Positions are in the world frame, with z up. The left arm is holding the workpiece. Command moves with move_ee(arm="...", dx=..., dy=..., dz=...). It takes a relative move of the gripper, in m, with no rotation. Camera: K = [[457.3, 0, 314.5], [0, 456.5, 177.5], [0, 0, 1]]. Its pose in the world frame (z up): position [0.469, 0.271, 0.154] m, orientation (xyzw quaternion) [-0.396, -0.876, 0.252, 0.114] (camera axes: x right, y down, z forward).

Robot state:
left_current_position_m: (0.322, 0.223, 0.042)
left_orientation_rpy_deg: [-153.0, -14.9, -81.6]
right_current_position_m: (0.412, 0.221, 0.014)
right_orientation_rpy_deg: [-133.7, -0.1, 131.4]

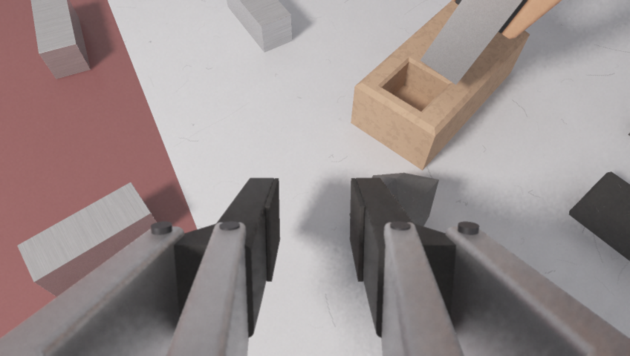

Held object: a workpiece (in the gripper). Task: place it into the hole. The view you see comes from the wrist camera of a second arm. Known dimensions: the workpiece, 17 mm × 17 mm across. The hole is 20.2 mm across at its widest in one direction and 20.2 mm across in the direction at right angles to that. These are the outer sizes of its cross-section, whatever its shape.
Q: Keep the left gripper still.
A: move_ee(arm="left", dx=0.000, dy=0.000, dz=0.000)
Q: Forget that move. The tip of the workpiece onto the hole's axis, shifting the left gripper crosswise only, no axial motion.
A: move_ee(arm="left", dx=0.007, dy=-0.006, dz=0.000)
